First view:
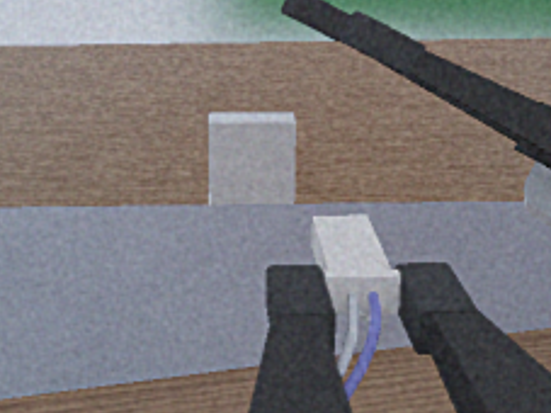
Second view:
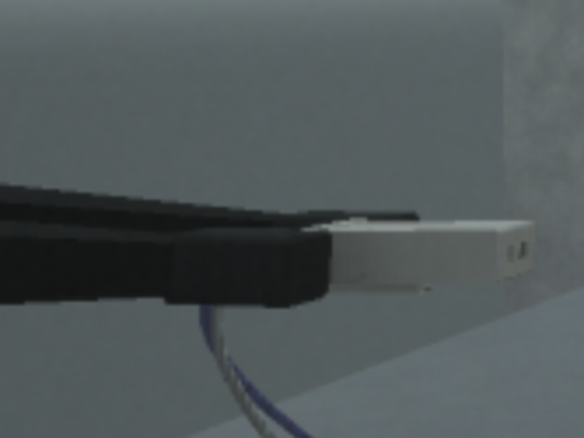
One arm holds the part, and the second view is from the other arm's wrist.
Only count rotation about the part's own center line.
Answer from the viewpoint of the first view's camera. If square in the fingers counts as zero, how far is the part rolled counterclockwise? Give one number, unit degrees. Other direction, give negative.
0
